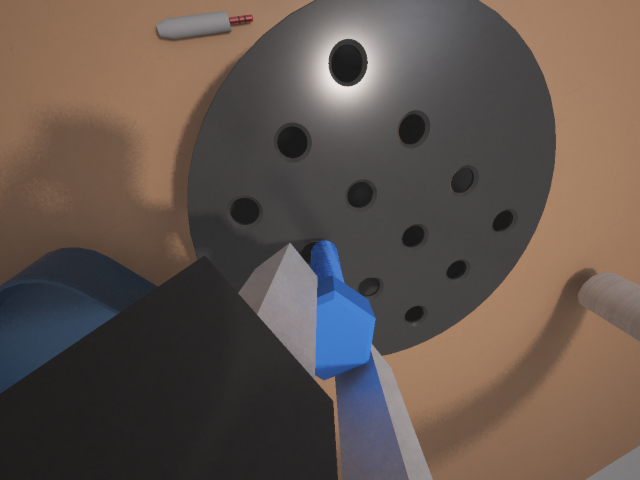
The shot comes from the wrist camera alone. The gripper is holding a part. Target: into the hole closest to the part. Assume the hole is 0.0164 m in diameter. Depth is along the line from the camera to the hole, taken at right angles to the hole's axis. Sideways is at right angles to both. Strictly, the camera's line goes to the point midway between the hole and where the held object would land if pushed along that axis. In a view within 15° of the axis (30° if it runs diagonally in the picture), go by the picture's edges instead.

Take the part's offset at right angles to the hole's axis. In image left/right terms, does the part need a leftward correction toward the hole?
Yes

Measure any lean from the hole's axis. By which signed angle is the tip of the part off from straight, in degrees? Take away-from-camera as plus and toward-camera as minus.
+16°

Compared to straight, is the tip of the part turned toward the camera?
No

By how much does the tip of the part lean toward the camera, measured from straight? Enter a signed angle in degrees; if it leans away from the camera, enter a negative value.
-16°

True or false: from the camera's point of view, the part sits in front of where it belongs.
True

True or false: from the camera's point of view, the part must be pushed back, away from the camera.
True

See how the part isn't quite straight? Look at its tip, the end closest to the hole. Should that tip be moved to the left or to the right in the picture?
Left

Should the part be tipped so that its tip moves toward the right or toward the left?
Its tip should move toward the left.

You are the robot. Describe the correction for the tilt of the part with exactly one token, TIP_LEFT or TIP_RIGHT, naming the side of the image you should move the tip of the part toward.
TIP_LEFT
